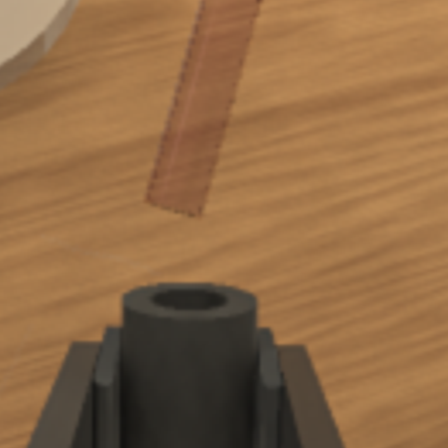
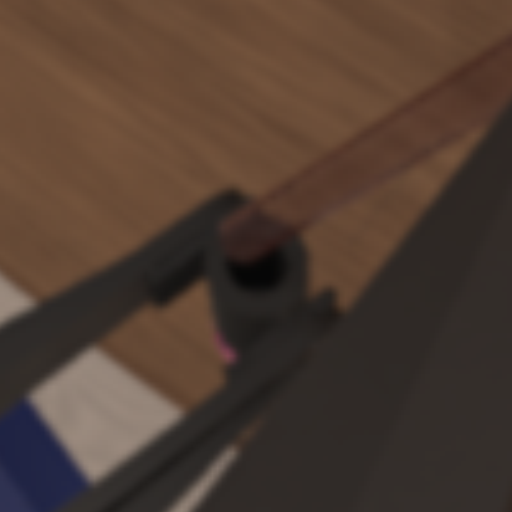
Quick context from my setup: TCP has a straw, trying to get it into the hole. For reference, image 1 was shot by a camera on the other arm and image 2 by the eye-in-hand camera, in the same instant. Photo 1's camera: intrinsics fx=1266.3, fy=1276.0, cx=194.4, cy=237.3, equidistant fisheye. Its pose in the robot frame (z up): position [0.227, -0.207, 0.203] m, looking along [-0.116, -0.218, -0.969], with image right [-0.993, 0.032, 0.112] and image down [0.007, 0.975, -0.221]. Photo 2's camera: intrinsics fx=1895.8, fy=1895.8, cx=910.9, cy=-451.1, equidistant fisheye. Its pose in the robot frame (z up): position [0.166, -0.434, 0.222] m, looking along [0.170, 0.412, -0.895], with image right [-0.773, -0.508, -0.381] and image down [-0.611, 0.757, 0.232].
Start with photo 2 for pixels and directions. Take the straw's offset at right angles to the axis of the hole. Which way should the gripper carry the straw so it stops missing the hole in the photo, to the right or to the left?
It should carry it to the right.
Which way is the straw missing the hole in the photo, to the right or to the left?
It's missing it to the left.
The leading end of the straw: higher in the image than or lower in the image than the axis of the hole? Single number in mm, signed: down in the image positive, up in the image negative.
-1
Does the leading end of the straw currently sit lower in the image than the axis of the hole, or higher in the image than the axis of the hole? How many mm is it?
higher, 1 mm
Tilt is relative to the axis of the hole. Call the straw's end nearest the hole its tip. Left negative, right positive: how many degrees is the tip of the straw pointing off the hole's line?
-21°
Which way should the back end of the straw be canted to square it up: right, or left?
It should be canted left.
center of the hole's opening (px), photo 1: (189, 299)
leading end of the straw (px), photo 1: (172, 209)
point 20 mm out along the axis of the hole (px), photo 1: (193, 103)
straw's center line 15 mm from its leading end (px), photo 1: (212, 67)
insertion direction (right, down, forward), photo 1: [-0.02, 0.98, 0.22]
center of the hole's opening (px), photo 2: (257, 264)
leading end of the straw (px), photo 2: (241, 238)
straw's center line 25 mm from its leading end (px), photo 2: (316, 192)
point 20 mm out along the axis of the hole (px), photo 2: (254, 223)
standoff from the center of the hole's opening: 9 mm
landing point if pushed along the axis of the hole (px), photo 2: (243, 256)
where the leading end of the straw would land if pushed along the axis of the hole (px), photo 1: (171, 301)
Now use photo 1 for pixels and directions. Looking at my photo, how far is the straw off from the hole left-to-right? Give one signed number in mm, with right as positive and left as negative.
-2 mm
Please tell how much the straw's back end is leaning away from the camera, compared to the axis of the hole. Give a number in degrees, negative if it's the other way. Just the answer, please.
16
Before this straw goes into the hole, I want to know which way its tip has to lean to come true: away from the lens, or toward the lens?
Away from the lens
